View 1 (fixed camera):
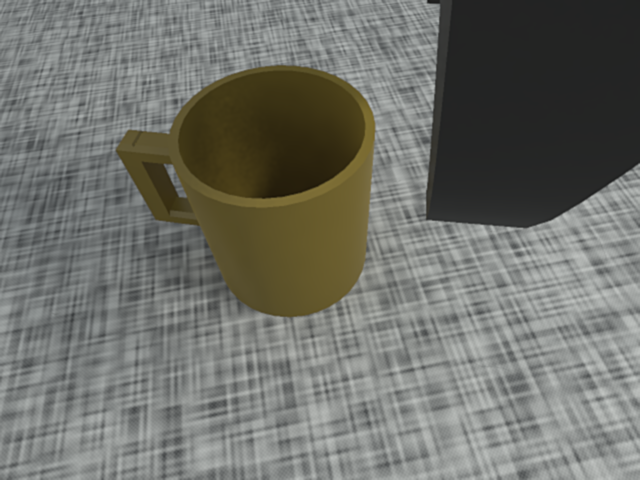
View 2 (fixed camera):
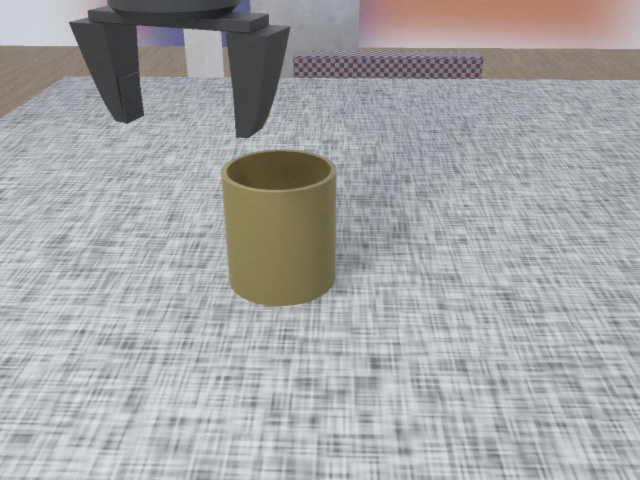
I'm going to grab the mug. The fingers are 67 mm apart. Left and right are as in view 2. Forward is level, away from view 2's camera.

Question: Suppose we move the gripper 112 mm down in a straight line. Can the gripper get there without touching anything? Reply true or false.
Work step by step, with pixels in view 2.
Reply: Path of the gripper's tip: (187, 126) to (205, 298)
Height above the table: 122 mm to 10 mm
After 103 mm, the body of the gripper hits the mug at (236, 184).
Answer: false
